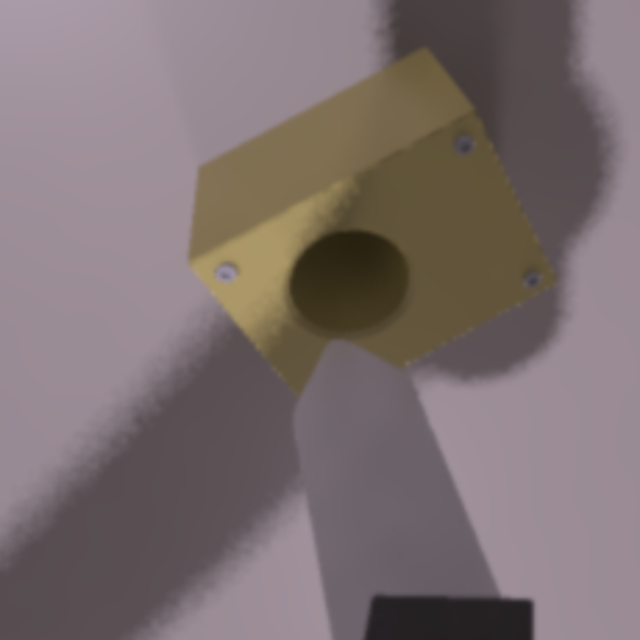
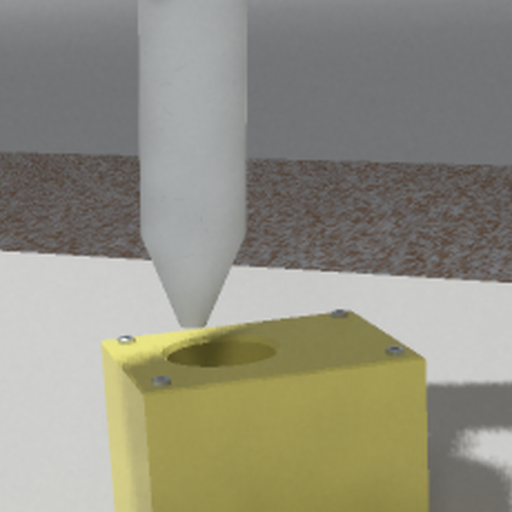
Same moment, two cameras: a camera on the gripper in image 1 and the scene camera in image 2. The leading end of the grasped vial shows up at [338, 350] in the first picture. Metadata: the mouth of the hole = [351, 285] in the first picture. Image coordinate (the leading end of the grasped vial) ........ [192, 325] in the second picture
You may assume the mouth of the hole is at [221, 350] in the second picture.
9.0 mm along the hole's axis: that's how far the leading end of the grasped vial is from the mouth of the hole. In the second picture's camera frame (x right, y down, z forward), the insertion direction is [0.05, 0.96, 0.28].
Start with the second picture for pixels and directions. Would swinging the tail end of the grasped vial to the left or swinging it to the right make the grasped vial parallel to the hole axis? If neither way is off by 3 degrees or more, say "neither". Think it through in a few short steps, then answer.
Leading end at [192, 325]
50 mm back along its center line: [193, 111]
If it were straight, that would be at [179, 111]
The difference has a component of 13.7 px to the right
At about 4.42 px/mm, that's 13.7 / 4.42 = 3.1 mm
Its tail end leans asin(3.1 / 50) = 4° that way, so its leading end points to the left
=> Left
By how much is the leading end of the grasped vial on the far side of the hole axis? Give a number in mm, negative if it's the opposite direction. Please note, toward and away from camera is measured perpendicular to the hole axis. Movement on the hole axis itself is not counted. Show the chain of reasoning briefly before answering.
The second picture: leading end at [192, 325], hole at [221, 350]
The first picture: leading end at [338, 350], hole at [351, 285]
Let g be the gap along the axis, d the offset away from the second picture's camera, and s the offset to the right in the second picture
s ≈ -6.5 mm
In the second picture it looks 6.1 mm out along the axis: 0.96 g + 0.26 d = 6.1
In the first picture it looks 13.1 mm out along the axis: 0.53 g - 0.85 d - 0.06 s = 13.1
Solving: g = 8.9 mm, d = -9.4 mm
=> -9.4
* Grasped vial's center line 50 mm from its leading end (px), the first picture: [388, 519]
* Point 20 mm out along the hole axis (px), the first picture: [363, 337]
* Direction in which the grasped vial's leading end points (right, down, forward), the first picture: [-0.34, -0.43, 0.84]
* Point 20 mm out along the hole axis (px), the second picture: [216, 269]
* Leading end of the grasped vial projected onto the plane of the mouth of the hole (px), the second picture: [195, 362]
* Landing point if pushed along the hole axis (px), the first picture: [334, 328]
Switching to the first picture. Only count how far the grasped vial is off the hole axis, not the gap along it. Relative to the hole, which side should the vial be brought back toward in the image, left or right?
Right
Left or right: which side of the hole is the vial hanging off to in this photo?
left
